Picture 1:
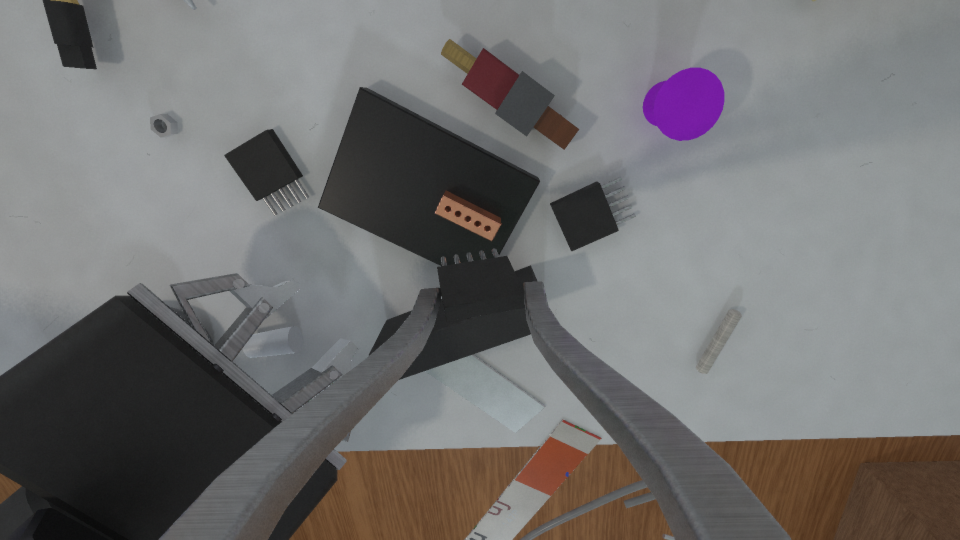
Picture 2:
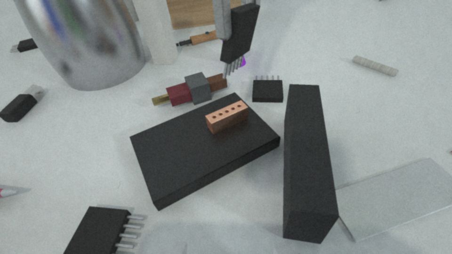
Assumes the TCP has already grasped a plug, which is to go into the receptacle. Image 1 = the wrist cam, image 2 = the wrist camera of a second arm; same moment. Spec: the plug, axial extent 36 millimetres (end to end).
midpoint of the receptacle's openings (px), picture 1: (467, 219)
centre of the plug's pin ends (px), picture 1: (468, 254)
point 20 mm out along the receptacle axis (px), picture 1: (464, 232)
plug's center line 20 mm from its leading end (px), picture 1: (477, 281)
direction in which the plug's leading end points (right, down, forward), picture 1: [-0.17, -0.51, 0.84]
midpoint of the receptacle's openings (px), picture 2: (226, 111)
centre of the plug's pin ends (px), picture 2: (232, 71)
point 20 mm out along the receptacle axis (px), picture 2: (224, 88)
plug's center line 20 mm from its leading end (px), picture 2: (239, 38)
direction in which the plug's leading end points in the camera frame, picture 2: [-0.17, 0.75, 0.64]
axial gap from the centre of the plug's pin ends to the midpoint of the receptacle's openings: 32.3 mm
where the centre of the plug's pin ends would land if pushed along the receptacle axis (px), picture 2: (235, 111)
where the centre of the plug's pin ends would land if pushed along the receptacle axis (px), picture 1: (473, 230)
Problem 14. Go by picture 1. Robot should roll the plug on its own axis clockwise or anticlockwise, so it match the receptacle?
clockwise
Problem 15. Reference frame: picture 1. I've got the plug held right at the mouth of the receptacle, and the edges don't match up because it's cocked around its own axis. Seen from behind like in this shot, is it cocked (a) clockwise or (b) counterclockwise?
b
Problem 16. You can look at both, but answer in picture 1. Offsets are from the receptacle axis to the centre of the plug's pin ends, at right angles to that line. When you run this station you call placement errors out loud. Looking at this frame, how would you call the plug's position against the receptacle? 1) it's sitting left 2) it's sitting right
2
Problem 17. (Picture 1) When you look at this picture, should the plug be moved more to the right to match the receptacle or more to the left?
left
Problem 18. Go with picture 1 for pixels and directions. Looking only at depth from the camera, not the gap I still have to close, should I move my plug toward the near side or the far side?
Toward the near side.
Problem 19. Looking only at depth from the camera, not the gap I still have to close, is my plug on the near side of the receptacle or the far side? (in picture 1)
It's on the far side.
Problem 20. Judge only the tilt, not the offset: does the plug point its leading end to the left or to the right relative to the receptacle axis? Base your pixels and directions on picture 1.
left
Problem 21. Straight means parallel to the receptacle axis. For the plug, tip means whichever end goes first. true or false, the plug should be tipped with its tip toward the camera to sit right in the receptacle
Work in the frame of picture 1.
false
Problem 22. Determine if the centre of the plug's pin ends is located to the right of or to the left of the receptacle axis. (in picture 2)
right
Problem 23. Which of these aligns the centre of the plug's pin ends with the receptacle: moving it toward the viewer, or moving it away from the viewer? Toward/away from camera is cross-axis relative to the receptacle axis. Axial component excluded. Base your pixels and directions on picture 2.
away
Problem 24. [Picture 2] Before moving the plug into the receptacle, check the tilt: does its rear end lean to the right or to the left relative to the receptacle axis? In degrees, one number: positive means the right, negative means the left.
14.5
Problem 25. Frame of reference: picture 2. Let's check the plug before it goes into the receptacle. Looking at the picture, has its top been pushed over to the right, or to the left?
Right
